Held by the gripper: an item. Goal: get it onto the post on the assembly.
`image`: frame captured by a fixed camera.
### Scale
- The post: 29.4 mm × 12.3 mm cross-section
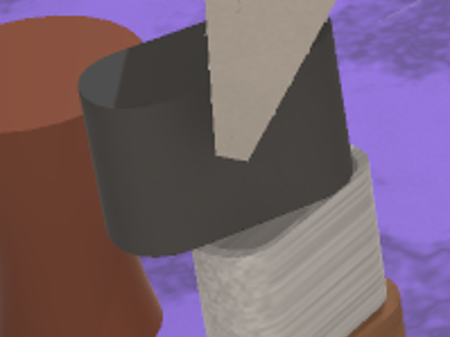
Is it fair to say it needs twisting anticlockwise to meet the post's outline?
Yes
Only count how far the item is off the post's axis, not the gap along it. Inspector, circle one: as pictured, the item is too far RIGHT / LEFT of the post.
Left
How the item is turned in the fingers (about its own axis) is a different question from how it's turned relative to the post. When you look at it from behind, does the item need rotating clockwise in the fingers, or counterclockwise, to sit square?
clockwise
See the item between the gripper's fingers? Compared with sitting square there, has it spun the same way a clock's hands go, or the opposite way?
It has spun the opposite way to a clock's hands, by 29.8°.
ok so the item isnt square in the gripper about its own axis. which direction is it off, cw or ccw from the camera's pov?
ccw
